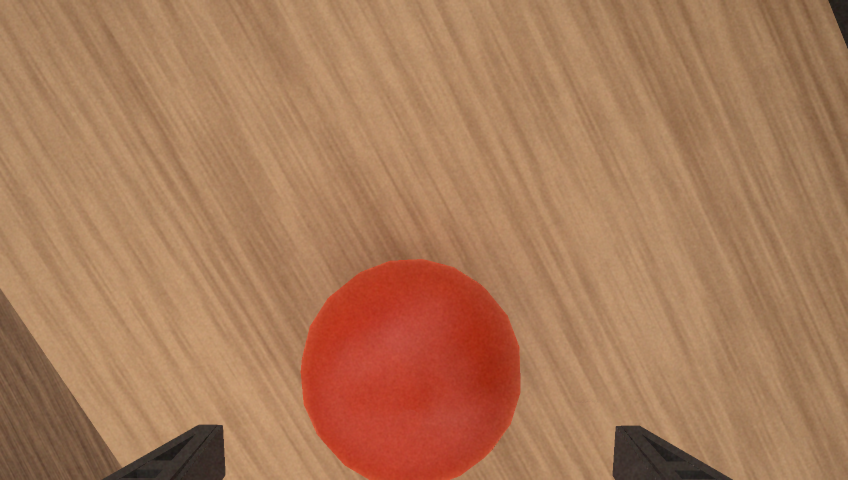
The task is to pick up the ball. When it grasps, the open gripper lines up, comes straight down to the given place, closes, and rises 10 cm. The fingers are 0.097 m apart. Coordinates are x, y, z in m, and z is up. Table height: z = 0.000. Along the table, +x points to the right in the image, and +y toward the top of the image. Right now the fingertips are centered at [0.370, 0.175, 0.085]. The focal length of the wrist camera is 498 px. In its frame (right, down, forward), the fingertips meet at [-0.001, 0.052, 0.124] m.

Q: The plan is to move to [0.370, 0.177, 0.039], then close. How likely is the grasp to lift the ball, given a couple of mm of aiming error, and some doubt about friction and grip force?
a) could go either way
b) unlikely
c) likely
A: c

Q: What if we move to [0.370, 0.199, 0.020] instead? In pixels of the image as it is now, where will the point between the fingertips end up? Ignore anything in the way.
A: [420, 291]

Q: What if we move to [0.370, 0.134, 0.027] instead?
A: [420, 464]

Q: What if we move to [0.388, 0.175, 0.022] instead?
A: [466, 356]

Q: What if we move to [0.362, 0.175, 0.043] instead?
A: [395, 379]

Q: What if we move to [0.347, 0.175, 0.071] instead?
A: [335, 422]

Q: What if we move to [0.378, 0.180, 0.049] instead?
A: [443, 372]
